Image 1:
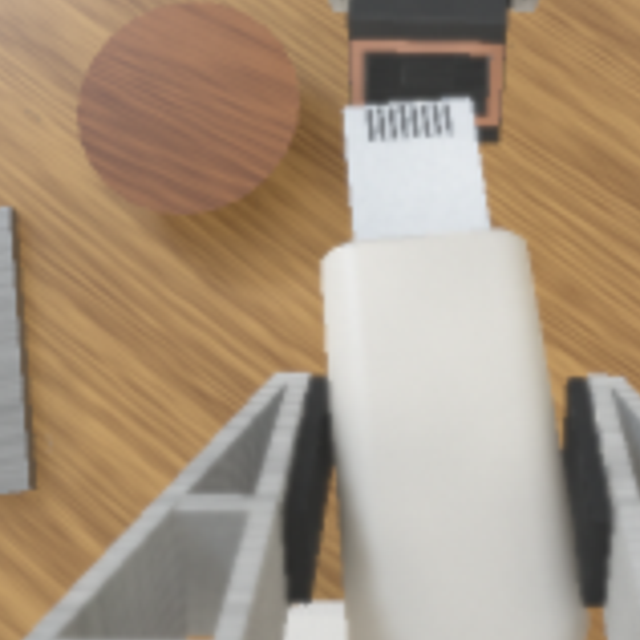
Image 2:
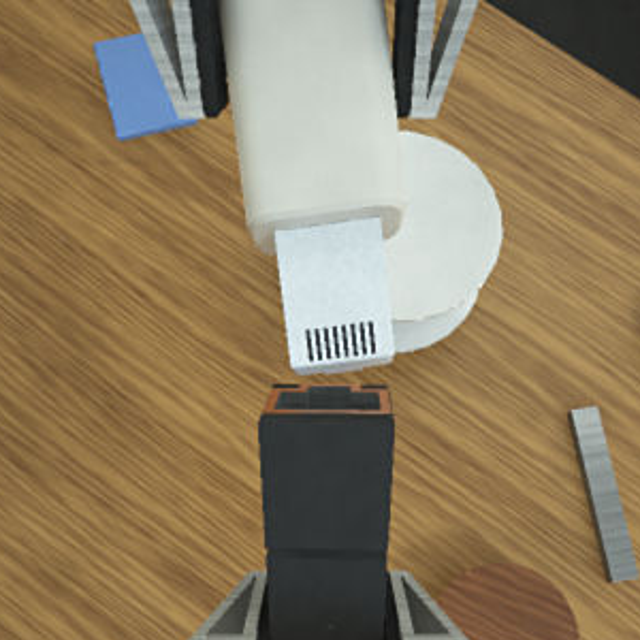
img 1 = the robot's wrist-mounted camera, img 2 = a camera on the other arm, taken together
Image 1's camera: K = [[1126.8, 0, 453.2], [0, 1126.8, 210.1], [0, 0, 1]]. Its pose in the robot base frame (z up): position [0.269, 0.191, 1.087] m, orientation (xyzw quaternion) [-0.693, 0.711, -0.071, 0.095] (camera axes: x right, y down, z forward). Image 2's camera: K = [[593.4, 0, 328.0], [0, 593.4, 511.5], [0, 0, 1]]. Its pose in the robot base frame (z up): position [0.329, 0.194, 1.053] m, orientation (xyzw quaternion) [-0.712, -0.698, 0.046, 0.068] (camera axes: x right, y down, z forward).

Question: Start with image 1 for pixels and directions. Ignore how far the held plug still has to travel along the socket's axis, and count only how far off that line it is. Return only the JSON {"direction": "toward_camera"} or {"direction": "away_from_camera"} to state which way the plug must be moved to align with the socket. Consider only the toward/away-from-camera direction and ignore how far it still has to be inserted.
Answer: {"direction": "toward_camera"}
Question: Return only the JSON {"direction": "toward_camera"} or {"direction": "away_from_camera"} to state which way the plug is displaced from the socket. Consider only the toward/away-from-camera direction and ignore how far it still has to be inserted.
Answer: {"direction": "away_from_camera"}
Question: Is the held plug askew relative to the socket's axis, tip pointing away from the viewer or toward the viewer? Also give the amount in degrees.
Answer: 22 degrees toward
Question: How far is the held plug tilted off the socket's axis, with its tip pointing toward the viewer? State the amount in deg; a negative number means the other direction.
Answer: 22
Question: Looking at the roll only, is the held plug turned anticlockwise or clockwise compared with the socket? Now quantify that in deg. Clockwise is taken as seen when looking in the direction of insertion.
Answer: 1 degree anticlockwise
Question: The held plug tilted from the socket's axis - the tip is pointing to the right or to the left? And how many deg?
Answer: 8 degrees left
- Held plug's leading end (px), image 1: (406, 121)
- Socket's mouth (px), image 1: (426, 84)
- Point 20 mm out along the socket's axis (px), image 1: (420, 217)
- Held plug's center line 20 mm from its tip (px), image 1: (429, 318)
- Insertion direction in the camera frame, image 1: [0.01, -0.63, 0.78]
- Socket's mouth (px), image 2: (328, 400)
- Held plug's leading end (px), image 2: (343, 366)
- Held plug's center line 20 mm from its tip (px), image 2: (322, 187)
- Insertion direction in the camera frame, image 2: [0.00, 0.88, 0.47]
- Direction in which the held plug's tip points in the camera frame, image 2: [0.12, 0.99, 0.10]
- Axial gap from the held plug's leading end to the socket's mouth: 3.5 mm
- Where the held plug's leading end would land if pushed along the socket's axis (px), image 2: (343, 395)
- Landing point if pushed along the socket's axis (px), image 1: (408, 100)
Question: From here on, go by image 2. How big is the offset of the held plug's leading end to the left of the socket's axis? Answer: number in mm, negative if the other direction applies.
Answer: -1.7
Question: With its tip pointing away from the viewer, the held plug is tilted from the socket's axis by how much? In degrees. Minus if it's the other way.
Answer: -22
